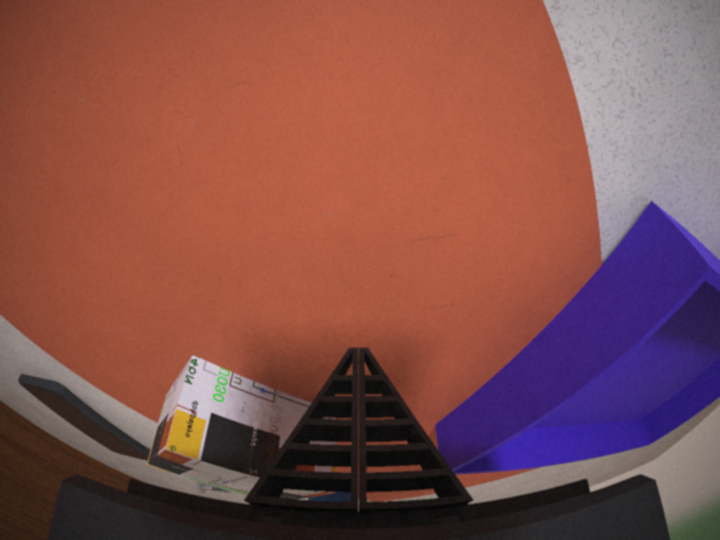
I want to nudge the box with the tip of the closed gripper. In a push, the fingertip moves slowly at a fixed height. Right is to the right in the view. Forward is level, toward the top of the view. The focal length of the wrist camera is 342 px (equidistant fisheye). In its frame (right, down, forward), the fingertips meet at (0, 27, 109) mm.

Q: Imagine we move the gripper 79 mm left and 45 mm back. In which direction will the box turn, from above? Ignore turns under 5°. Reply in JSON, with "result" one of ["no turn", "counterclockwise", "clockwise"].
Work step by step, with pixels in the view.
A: The push goes from (358, 352) to (190, 398).
In the view, it goes mostly left.
The center of mass is at (239, 442). Projected to the push's height, it's at (242, 426).
The push's line passes above the center of mass.
Pushing left, above the center of mass, turns it counterclockwise.
Answer: {"result": "counterclockwise"}

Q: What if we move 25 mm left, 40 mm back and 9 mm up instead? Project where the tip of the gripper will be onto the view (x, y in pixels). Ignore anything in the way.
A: (297, 422)

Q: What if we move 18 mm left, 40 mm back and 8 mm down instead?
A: (316, 388)
